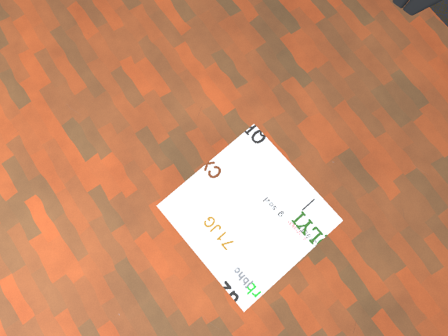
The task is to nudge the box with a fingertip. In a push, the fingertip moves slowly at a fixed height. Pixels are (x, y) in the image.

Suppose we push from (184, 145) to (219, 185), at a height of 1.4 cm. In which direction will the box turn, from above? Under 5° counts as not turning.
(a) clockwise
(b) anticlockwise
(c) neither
c
